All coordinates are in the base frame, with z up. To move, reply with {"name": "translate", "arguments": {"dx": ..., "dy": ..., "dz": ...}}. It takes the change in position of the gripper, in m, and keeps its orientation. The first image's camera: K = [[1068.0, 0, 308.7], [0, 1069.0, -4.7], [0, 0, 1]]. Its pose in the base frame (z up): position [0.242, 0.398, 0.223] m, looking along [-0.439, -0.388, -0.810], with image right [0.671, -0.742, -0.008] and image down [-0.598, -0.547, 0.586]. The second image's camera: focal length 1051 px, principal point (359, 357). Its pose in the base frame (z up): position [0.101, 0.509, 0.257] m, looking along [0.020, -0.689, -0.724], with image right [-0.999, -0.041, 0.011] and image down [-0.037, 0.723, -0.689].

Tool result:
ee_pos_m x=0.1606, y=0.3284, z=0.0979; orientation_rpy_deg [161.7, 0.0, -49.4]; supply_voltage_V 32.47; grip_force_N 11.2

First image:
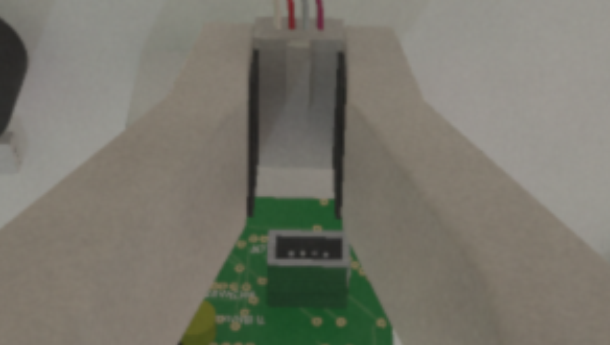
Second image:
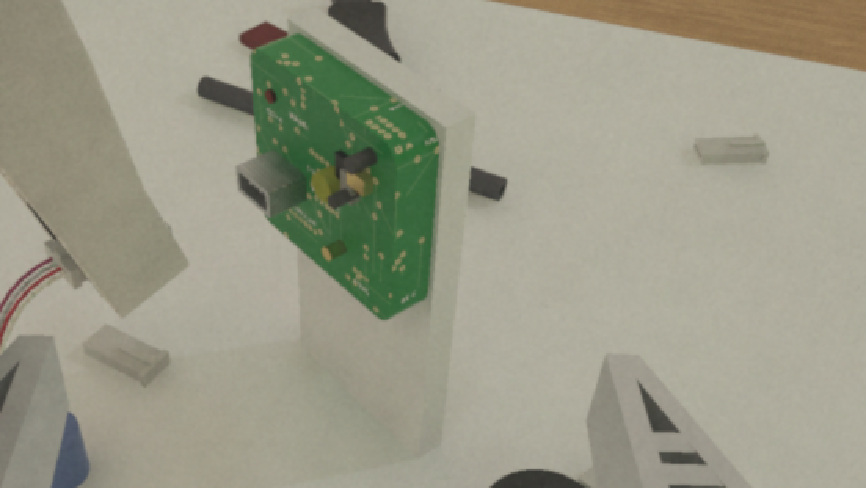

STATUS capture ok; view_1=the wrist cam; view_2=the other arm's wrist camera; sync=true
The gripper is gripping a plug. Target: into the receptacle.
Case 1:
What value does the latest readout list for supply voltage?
32.47 V
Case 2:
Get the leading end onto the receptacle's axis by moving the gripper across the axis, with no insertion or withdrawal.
{"name": "translate", "arguments": {"dx": 0.0018, "dy": -0.0020, "dz": -0.0060}}
